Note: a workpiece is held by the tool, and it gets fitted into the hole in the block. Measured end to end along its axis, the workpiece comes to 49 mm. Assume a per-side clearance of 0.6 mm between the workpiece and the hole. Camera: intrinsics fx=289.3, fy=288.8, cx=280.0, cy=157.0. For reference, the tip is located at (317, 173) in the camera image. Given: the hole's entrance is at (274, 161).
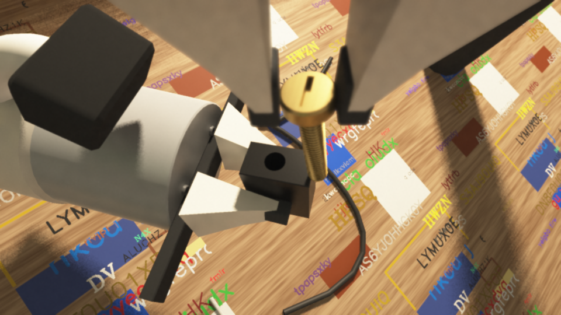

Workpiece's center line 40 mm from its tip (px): (310, 113)
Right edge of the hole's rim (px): (285, 160)
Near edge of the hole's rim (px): (275, 170)
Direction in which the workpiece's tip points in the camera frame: [0.17, 0.48, 0.86]
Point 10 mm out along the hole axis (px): (272, 148)
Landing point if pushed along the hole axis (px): (317, 175)
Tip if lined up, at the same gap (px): (274, 159)

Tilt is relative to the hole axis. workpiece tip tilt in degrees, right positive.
5

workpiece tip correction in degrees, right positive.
-5

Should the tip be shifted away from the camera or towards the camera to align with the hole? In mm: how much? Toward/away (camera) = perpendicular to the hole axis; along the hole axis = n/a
Away, 8.4 mm

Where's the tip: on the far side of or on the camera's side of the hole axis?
Camera's side

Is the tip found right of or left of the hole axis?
Right

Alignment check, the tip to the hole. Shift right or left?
Left
